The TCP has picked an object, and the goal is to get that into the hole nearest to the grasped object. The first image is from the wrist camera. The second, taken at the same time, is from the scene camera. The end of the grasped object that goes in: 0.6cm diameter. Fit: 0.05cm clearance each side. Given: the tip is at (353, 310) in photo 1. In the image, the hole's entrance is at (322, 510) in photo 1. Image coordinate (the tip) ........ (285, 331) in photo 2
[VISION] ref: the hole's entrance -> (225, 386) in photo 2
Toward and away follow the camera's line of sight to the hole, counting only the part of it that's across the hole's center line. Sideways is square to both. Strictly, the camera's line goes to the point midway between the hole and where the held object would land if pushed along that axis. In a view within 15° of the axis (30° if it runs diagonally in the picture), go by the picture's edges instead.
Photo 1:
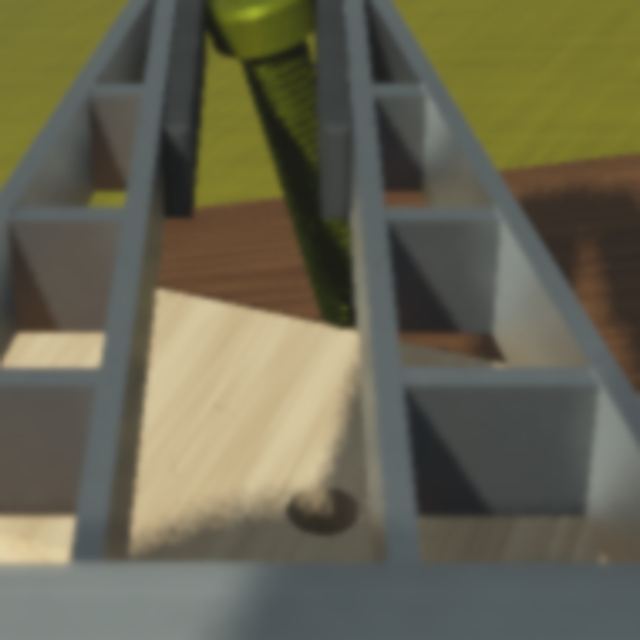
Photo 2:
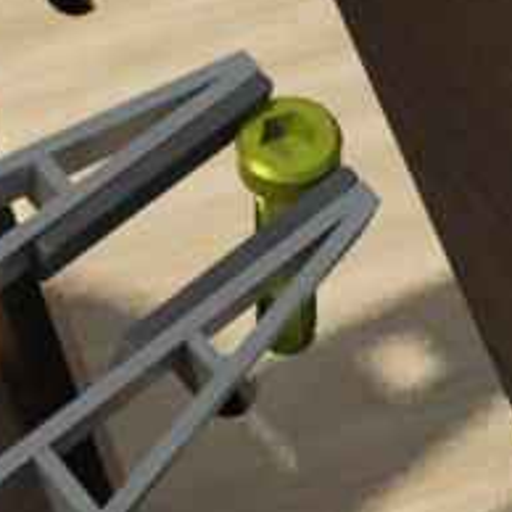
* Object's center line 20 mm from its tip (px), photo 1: (294, 120)
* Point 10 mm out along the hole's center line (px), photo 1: (324, 424)
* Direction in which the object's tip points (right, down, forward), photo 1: [0.26, 0.87, 0.42]
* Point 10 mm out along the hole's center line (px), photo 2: (243, 354)
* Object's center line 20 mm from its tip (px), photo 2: (287, 216)
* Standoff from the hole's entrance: 22 mm
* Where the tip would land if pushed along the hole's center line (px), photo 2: (241, 404)
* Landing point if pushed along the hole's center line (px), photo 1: (349, 509)

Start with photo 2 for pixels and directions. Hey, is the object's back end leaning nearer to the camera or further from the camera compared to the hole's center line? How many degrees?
4 degrees further

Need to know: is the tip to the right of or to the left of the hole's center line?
Right

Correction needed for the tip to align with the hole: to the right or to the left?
Left

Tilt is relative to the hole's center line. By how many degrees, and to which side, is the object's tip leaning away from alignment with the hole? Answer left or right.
15 degrees, right

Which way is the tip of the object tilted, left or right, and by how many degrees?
Right, 15 degrees

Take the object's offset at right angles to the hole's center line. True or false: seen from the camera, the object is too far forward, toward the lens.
True

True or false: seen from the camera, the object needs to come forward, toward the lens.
False

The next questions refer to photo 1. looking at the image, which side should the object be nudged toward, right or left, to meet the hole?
left

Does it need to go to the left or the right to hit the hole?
left

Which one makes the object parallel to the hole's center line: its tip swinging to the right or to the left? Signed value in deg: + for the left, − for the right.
15

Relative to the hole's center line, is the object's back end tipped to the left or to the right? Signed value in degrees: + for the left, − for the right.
15

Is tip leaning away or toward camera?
away

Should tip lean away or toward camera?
toward
